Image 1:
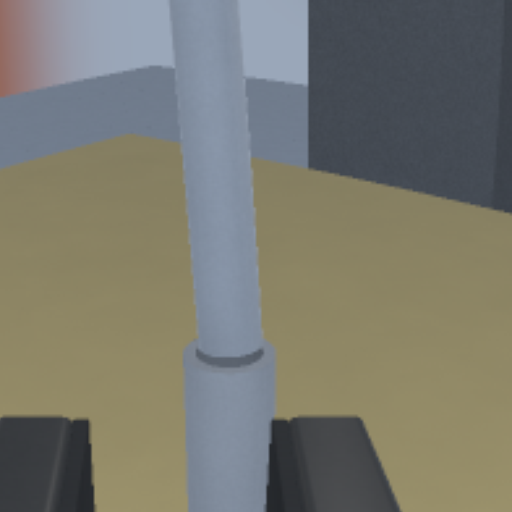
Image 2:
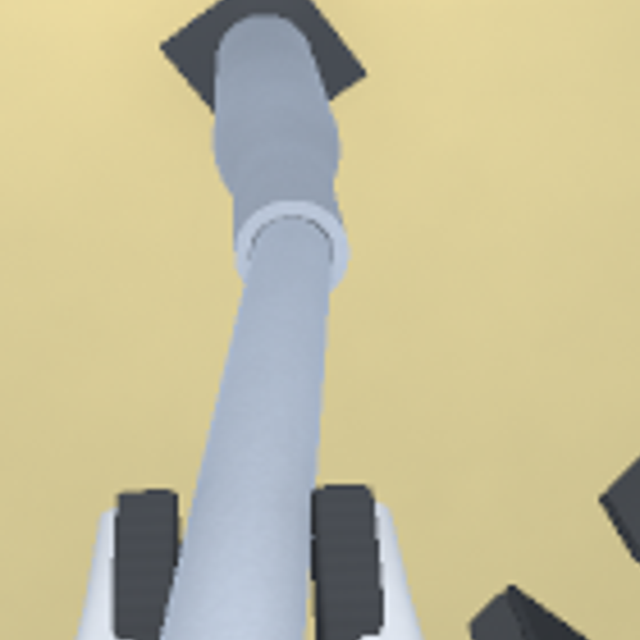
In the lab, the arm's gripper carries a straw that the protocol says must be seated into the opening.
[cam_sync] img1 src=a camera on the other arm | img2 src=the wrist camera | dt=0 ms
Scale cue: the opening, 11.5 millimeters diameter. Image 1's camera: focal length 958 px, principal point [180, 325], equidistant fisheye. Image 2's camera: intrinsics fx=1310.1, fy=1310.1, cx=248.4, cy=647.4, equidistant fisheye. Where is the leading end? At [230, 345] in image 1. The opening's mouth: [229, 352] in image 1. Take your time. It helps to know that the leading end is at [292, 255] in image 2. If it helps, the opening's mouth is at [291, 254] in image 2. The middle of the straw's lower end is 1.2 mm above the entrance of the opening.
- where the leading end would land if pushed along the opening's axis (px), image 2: [291, 252]
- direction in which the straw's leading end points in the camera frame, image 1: [0.09, 0.93, 0.34]
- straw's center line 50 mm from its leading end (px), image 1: [207, 43]
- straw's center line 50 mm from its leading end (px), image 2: [268, 412]
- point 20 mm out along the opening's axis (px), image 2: [299, 306]

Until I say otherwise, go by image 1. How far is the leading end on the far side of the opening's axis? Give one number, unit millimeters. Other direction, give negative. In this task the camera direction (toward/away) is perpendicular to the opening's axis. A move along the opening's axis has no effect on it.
0.2
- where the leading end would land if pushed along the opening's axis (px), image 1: [230, 351]

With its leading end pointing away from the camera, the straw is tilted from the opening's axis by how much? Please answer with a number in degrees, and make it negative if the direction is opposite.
-4.1

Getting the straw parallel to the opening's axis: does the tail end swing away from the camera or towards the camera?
towards
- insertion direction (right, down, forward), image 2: [-0.01, -0.59, 0.81]

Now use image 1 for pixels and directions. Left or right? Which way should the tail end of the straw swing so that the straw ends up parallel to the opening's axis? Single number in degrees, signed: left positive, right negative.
-3.5
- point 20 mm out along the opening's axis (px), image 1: [228, 239]
